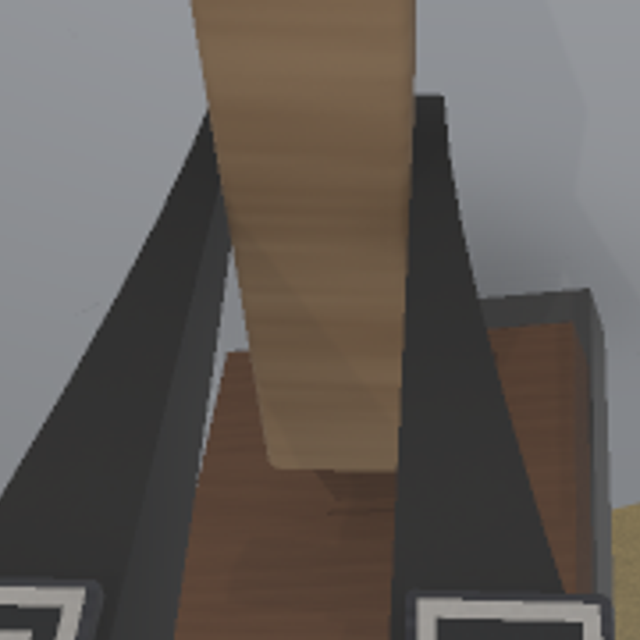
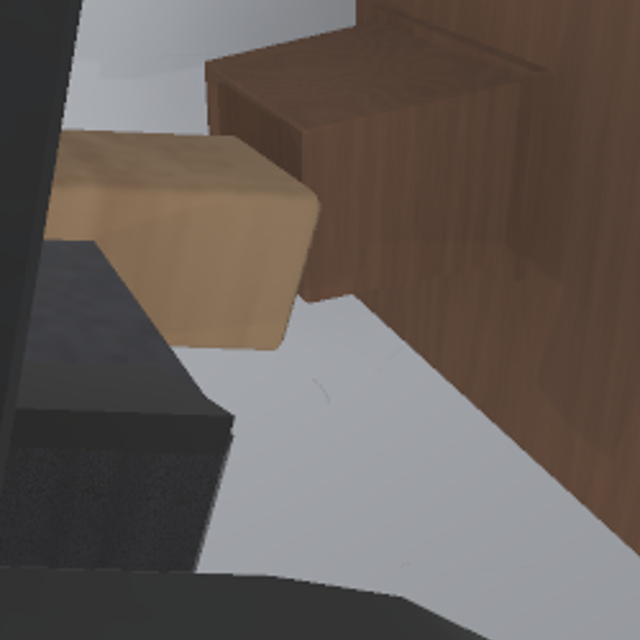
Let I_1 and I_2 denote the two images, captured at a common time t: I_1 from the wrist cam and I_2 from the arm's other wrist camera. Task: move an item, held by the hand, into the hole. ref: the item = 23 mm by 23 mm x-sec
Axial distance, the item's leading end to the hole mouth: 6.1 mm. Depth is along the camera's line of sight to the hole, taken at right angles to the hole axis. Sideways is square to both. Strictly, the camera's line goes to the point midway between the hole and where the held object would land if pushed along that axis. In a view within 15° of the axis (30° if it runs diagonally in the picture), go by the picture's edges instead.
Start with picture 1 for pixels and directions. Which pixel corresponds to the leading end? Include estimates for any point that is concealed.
(342, 409)
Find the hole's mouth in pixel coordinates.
(369, 355)
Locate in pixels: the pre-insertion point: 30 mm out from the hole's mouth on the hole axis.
(313, 259)
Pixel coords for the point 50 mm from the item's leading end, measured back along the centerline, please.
(329, 227)
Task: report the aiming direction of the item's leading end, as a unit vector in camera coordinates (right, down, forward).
[-0.01, 0.71, 0.70]
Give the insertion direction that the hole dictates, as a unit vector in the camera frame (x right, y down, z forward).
[0.28, 0.69, 0.67]
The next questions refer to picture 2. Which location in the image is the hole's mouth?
(251, 175)
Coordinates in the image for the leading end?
(259, 238)
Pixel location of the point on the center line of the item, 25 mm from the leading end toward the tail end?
(80, 231)
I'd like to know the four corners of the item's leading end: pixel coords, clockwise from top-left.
(238, 141), (323, 202), (281, 346), (207, 266)
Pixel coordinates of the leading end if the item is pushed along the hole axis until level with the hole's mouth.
(303, 228)
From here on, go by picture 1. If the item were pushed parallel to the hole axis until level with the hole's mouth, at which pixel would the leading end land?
(354, 426)
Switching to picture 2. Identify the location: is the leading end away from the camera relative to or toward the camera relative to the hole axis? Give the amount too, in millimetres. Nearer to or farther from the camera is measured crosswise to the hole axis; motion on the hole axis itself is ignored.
Toward, 10.7 mm
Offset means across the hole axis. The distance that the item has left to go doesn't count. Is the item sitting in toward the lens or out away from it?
in
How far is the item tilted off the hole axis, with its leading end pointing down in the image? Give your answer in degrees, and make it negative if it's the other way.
14
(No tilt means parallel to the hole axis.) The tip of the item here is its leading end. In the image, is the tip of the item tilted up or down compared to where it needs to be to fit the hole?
down
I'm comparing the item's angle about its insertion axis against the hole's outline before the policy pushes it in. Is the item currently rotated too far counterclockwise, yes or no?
Yes.
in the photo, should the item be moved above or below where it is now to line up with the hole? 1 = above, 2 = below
1
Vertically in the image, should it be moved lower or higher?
Higher
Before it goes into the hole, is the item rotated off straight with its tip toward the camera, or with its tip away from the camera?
It's rotated with its tip away from the camera.
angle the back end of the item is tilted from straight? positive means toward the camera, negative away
+9°
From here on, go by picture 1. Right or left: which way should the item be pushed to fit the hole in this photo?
It should be pushed to the right.
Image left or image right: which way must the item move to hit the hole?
Image right
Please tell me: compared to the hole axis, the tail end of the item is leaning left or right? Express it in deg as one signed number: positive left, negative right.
-14
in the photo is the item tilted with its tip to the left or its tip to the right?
left
